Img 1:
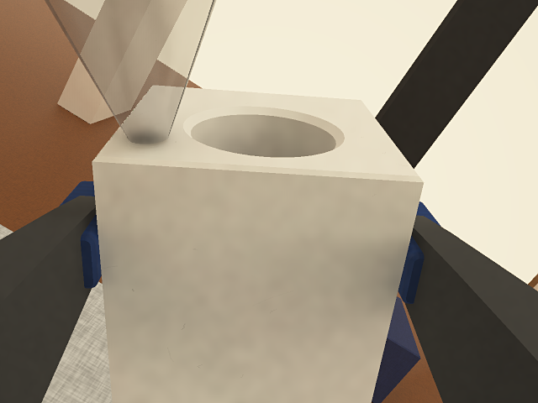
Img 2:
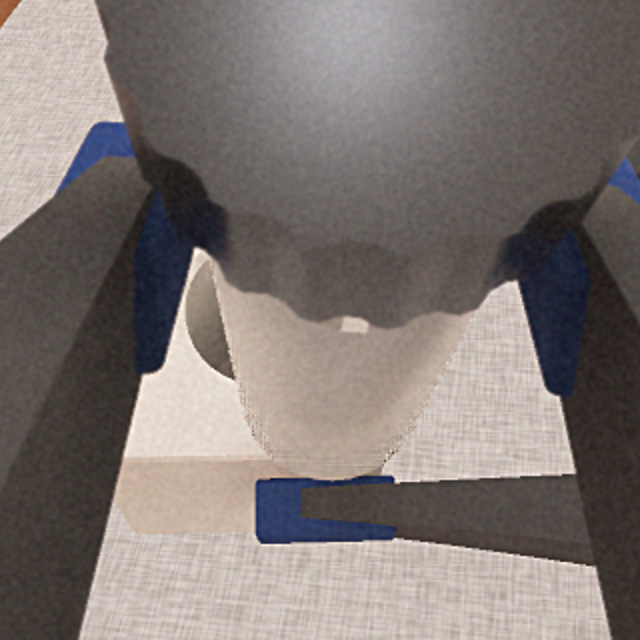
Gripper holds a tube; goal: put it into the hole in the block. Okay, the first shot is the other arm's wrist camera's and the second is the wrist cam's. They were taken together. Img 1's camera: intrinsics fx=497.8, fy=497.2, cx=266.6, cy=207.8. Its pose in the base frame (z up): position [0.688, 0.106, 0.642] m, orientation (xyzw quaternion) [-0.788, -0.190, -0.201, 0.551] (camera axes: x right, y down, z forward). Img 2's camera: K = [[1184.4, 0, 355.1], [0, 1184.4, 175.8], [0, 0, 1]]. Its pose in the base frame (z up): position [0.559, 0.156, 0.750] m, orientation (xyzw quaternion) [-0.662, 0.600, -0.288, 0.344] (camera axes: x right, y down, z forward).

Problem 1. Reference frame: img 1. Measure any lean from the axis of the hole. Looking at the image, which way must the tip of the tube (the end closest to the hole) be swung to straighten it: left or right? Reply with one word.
left

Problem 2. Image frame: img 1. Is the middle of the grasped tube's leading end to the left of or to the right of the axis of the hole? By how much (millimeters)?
Left, 18 mm

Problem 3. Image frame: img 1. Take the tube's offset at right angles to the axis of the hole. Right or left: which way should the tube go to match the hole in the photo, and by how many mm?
Right, 18 mm

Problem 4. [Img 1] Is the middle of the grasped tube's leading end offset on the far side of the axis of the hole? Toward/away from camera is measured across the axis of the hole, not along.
No

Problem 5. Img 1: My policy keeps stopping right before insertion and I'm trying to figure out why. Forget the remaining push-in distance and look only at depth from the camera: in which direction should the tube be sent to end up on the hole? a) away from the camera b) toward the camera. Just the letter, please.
a

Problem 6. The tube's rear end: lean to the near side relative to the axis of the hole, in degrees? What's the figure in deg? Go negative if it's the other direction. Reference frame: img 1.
-0.5
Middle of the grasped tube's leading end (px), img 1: (148, 137)
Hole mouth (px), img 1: (264, 128)
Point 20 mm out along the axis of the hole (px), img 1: (274, 0)
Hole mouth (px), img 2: (264, 305)
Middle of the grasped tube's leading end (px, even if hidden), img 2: (327, 417)
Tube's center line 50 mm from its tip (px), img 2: (339, 332)
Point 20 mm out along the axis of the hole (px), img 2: (261, 256)
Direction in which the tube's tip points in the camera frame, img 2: [-0.05, 0.37, 0.93]
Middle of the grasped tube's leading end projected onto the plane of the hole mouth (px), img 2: (327, 417)
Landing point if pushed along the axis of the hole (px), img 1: (148, 139)

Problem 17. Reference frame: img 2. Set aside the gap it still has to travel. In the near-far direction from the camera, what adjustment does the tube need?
Move it farther from the camera.

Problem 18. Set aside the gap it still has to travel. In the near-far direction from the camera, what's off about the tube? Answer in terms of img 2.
It's too near the camera.
